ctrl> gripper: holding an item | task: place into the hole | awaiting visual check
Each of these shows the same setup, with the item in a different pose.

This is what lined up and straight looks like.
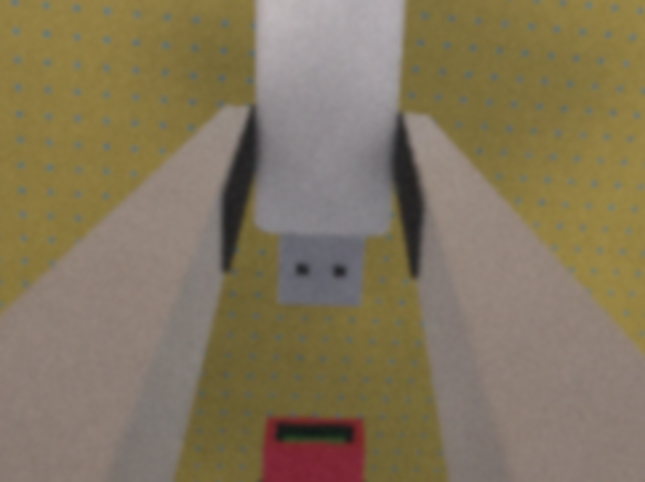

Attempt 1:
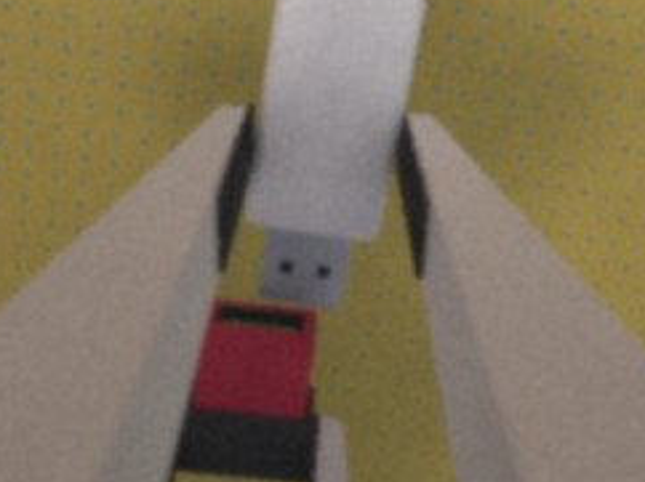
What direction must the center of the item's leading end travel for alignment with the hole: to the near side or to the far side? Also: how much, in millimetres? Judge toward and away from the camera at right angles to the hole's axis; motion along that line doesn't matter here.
6.5 mm to the near side
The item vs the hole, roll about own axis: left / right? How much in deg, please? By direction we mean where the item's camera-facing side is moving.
0.8° right
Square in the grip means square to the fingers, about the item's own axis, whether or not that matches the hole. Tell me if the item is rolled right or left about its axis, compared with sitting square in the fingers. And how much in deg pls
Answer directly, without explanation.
0.9° right

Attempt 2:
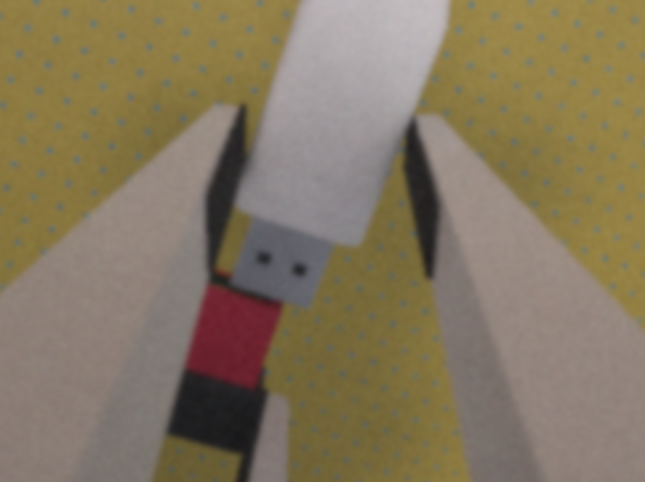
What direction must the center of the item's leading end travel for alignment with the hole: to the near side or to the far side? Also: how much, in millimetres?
0.5 mm to the far side
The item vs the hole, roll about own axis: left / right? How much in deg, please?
0.0°
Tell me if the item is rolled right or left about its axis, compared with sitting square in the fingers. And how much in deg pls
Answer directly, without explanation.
0.6° left

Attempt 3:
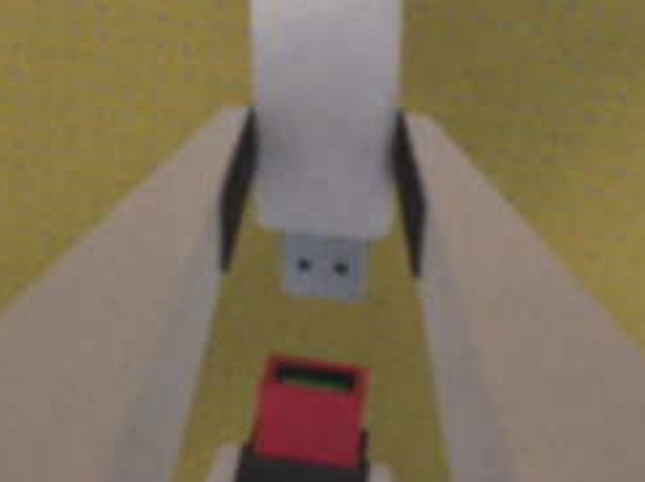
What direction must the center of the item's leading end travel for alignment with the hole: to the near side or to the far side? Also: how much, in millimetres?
5.6 mm to the near side
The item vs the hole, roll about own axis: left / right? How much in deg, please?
2.4° left
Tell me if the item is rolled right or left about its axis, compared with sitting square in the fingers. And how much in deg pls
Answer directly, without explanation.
8.7° left

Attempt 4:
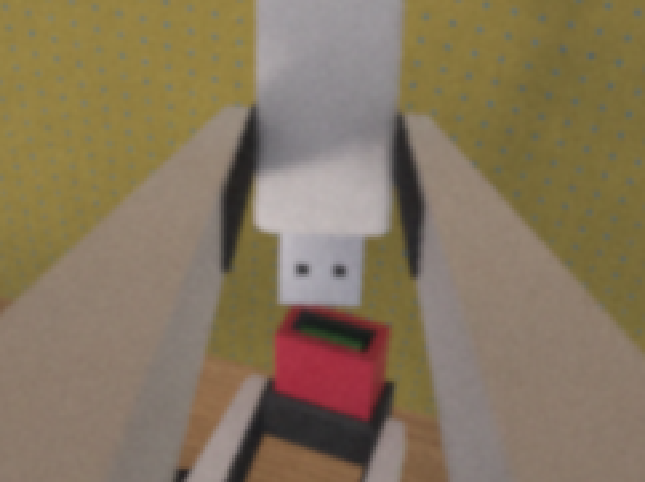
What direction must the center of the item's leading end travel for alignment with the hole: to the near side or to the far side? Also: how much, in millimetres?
0.8 mm to the near side
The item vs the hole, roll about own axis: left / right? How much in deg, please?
19.9° right
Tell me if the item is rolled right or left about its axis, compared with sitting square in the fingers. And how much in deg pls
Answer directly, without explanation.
0.0°

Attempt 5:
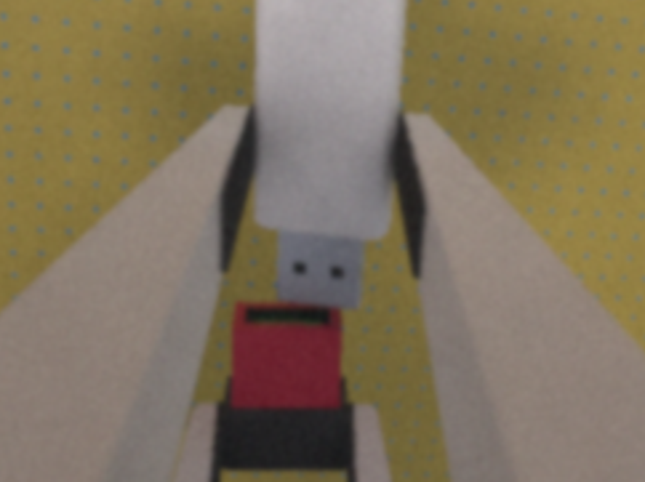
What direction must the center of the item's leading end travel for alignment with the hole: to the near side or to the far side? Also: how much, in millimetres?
2.1 mm to the near side
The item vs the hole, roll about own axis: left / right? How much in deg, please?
12.6° left
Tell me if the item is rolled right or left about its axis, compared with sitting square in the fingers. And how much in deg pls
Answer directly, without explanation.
10.8° left

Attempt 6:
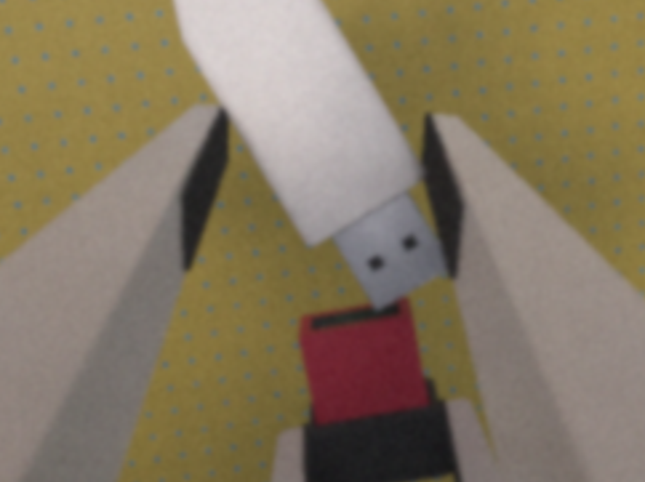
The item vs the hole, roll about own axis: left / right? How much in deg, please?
0.0°
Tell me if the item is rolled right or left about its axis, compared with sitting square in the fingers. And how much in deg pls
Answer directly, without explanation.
7.1° left

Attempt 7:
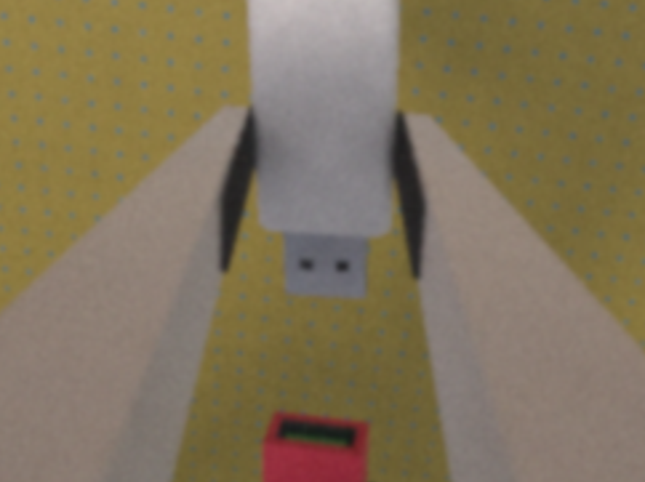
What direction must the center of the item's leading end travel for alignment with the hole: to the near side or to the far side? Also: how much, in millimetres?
4.5 mm to the near side
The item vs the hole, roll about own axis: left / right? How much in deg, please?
4.0° right
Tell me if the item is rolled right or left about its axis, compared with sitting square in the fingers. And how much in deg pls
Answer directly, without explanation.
5.7° left
